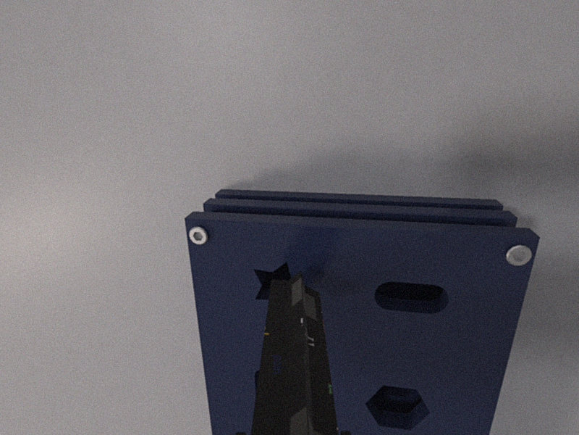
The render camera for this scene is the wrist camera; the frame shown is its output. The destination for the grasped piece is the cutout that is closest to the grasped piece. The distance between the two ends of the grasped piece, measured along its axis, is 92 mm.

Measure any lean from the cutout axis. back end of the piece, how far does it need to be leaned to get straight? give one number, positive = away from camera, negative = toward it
+6.5°
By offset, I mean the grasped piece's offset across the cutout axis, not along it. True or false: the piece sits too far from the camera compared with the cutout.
False
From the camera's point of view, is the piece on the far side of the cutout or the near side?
The near side
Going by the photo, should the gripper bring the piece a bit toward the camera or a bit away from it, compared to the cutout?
A bit away from the camera, 4 mm.
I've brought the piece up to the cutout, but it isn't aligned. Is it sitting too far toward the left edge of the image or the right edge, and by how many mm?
The right edge, 6 mm
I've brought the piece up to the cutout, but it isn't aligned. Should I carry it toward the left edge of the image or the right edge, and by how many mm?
The left edge, 6 mm
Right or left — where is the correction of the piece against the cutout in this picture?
Left
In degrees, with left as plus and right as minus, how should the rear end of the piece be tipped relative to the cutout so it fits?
+7.9°
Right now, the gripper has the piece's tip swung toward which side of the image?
Left
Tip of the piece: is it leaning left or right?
Left.
